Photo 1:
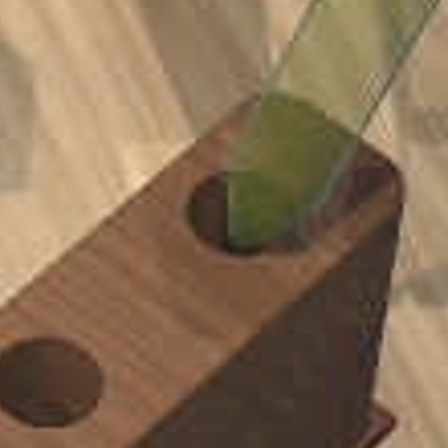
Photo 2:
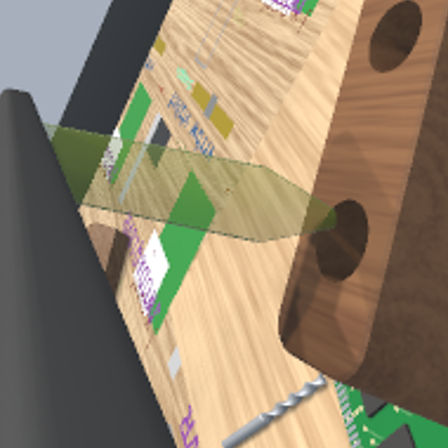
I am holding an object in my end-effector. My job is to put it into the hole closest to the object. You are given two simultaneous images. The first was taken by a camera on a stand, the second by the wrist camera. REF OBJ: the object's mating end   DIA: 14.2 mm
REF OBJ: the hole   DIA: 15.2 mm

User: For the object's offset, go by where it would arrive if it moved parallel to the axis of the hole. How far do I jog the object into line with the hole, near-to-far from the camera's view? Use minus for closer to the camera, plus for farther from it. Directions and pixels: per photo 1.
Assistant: +4.6 mm
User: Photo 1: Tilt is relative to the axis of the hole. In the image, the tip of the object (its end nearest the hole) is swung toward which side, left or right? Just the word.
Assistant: left
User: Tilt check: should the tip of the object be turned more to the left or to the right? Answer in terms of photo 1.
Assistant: right
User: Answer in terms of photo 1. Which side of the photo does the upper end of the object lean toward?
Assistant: The right.
